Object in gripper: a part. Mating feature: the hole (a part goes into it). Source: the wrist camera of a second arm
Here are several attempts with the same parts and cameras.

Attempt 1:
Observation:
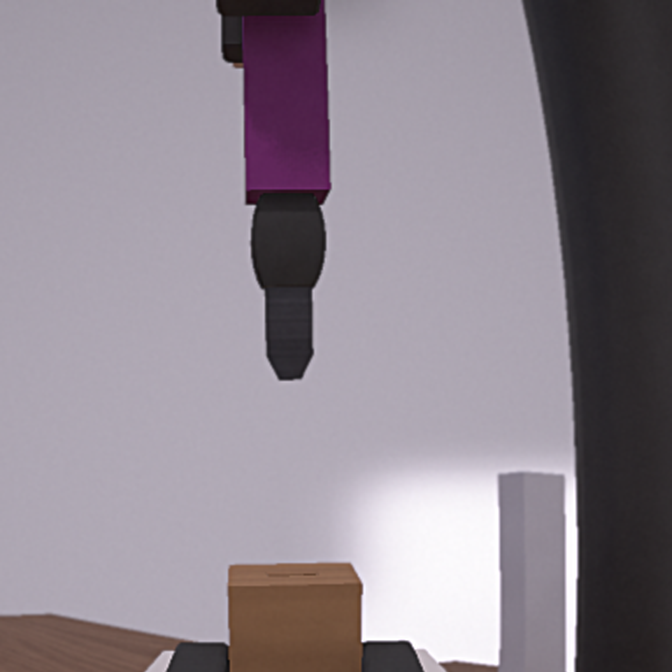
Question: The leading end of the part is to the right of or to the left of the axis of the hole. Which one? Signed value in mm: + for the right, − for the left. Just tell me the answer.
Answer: 0
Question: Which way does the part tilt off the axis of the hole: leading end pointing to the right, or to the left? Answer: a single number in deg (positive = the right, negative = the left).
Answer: 0
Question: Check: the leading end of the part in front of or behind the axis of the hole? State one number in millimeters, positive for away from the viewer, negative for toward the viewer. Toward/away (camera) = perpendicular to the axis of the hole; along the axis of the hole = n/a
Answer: 0
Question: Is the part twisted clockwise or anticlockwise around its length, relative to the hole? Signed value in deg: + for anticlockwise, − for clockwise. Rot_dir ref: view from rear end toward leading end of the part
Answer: 0
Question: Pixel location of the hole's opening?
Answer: (292, 573)
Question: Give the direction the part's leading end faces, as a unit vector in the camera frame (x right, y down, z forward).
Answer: [0.02, 0.98, 0.18]

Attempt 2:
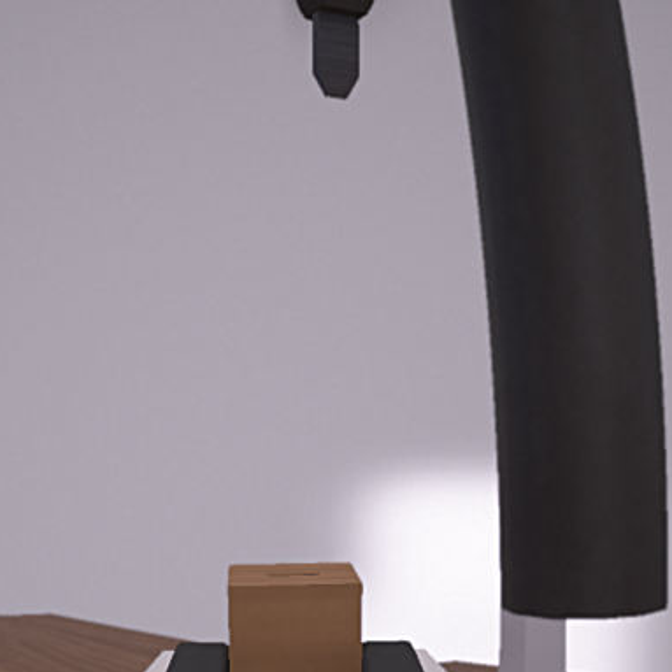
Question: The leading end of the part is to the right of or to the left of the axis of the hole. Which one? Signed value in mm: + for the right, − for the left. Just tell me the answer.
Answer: 7
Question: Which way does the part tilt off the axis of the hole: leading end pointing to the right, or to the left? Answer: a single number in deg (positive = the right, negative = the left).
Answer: -1
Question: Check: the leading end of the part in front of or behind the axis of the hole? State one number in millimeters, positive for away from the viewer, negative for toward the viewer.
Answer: 1
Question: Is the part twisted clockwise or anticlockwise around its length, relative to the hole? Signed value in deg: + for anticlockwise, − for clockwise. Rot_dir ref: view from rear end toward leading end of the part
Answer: 21
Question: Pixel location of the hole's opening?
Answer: (292, 573)
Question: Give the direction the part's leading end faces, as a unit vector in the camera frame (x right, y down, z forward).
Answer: [-0.01, 0.98, 0.19]

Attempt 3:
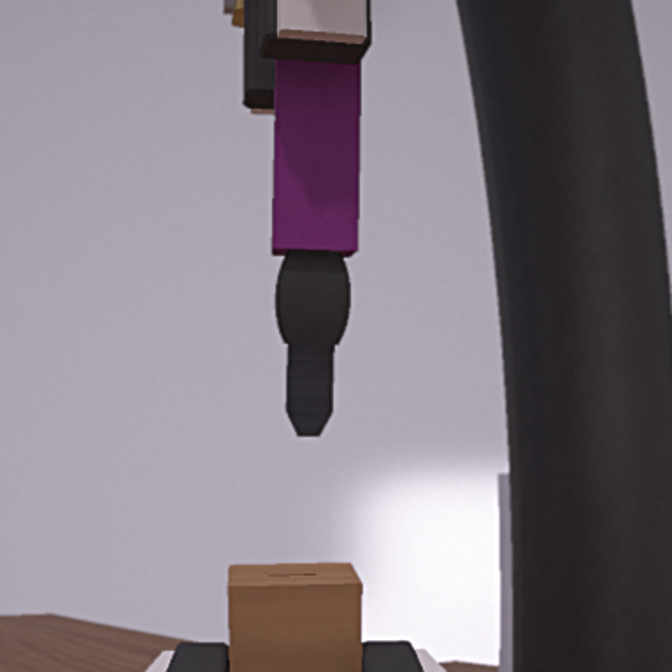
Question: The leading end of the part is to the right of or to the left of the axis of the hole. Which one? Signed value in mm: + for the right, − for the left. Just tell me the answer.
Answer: 2
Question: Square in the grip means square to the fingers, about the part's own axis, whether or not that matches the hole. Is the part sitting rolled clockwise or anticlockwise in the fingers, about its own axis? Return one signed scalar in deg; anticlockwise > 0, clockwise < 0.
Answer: -7
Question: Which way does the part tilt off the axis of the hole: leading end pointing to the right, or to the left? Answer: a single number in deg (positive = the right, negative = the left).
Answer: -2
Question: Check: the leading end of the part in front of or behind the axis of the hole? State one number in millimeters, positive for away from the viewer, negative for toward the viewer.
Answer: 1
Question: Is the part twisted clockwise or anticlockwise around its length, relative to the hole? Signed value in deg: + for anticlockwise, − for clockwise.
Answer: -1
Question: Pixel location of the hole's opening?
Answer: (292, 573)
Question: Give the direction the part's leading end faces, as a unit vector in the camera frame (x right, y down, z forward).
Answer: [-0.02, 0.98, 0.22]

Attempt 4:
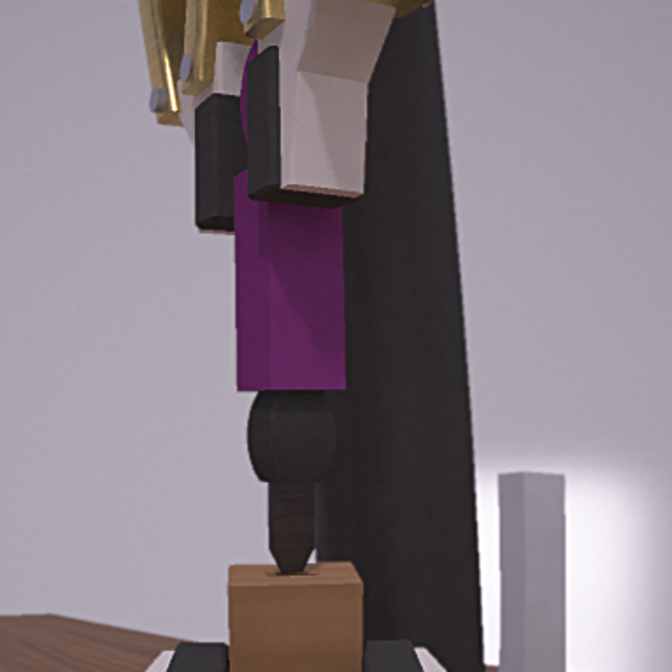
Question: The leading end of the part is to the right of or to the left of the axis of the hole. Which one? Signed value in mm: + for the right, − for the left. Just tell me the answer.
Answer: 0
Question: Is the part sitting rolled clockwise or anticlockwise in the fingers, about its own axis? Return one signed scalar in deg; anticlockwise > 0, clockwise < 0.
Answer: 0
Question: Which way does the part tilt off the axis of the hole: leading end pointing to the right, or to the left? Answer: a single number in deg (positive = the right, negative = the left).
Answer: 0
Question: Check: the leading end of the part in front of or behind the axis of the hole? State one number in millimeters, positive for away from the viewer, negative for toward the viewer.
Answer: 0
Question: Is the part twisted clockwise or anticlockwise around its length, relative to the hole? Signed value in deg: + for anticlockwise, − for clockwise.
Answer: 24
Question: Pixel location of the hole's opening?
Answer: (292, 573)
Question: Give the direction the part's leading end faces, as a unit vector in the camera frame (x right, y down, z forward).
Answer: [0.02, 0.99, 0.13]

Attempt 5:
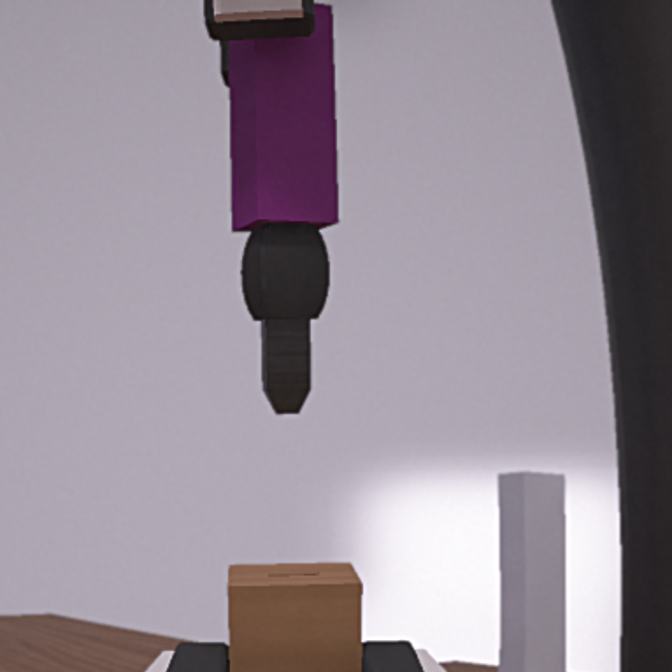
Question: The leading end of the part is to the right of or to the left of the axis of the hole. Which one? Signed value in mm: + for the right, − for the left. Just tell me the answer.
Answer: 0
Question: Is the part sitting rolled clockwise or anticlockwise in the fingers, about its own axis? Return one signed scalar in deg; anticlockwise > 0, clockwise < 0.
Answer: 22
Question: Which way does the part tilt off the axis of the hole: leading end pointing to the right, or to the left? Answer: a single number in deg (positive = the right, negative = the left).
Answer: 0
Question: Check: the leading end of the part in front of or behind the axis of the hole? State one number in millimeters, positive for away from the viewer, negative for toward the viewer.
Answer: -2
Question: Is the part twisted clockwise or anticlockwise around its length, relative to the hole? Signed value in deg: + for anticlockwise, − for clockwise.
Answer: 18
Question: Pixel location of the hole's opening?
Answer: (292, 573)
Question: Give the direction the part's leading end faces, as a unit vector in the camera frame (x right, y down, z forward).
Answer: [0.02, 0.98, 0.19]

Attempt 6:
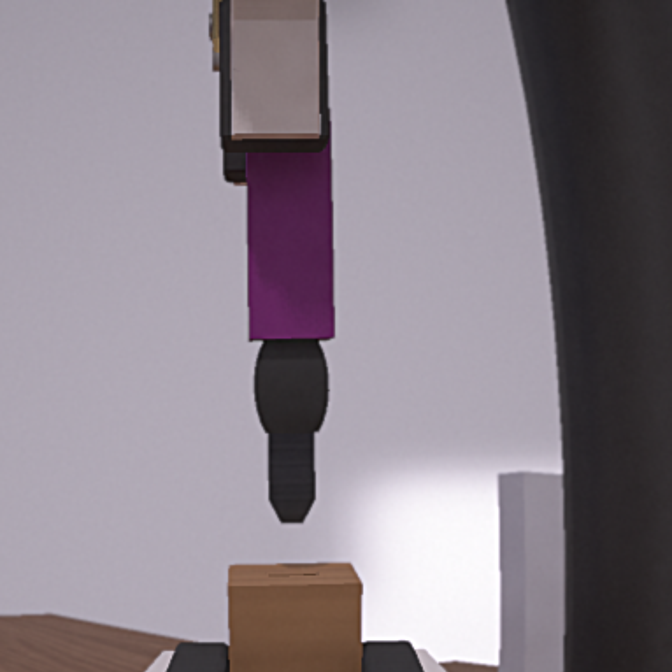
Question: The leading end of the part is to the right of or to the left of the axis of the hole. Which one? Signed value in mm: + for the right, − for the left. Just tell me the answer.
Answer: 0
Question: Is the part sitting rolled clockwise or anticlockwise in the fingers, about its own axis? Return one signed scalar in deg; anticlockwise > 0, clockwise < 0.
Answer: 0
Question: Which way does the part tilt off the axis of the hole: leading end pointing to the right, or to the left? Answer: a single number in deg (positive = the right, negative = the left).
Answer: 0
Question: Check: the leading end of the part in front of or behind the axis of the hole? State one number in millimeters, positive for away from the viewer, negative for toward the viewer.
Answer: 0
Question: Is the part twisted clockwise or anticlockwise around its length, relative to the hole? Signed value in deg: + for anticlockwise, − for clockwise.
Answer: 0
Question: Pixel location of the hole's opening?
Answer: (292, 573)
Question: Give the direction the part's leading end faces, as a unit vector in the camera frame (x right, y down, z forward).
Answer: [0.01, 0.98, 0.18]

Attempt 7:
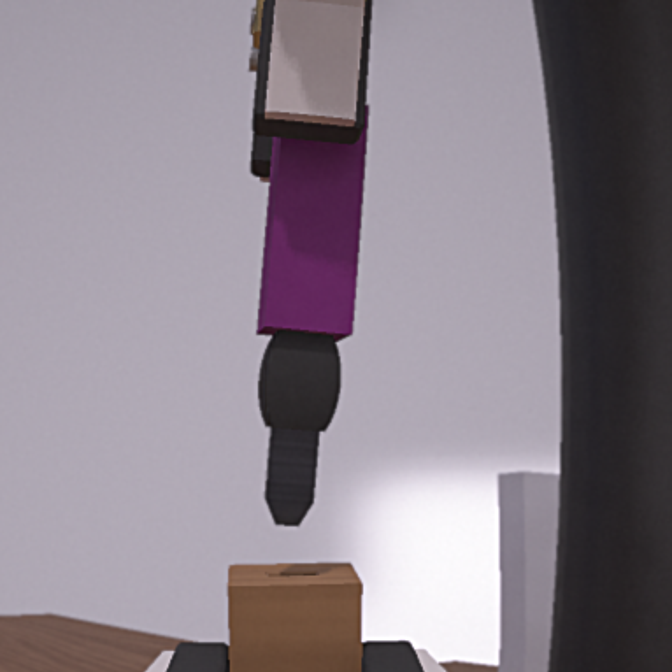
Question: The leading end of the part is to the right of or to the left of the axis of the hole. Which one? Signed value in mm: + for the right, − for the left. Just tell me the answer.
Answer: -1
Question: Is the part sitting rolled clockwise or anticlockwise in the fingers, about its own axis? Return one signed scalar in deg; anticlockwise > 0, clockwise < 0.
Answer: 5
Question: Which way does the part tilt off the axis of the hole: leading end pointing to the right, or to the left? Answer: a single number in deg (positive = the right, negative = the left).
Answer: -5
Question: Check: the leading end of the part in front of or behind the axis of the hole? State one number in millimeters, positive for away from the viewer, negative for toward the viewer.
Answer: -6
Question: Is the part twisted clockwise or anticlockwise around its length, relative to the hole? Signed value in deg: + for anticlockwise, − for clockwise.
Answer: 5
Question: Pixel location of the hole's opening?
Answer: (292, 573)
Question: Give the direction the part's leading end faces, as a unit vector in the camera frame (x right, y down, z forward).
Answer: [-0.08, 0.99, 0.11]

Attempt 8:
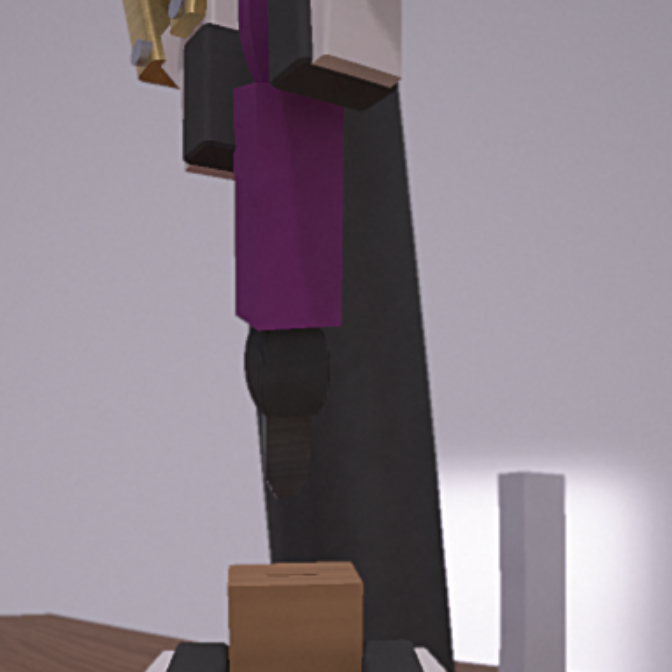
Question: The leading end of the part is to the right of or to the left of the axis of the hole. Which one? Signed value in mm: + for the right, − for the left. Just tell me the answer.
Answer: -1
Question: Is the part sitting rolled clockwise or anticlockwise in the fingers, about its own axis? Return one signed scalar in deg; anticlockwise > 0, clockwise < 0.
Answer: -16
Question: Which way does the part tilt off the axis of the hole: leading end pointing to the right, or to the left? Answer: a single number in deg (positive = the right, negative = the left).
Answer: -1
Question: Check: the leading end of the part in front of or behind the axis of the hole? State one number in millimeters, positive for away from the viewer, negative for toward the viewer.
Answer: 4
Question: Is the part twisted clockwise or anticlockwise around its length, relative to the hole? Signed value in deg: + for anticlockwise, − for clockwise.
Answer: 15
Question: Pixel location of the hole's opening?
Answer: (292, 573)
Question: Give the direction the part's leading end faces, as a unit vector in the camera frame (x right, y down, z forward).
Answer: [0.00, 0.91, 0.41]
